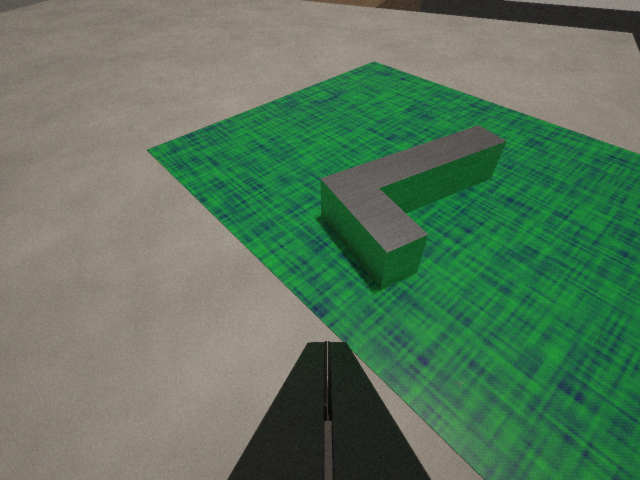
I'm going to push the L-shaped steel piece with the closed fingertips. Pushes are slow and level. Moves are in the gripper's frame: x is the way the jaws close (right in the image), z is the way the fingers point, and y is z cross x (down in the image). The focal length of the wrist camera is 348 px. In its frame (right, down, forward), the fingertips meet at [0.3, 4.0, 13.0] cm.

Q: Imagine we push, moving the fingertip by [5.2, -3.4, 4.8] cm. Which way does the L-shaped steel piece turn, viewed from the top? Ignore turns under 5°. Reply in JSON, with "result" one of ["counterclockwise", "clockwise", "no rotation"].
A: {"result": "no rotation"}

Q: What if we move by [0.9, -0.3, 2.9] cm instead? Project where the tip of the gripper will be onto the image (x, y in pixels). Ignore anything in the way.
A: [345, 308]

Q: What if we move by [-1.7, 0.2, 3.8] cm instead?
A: [291, 312]

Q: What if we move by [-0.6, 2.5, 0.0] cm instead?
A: [311, 407]

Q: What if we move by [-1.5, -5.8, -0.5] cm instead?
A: [281, 192]

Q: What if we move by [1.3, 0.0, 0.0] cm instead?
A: [360, 347]
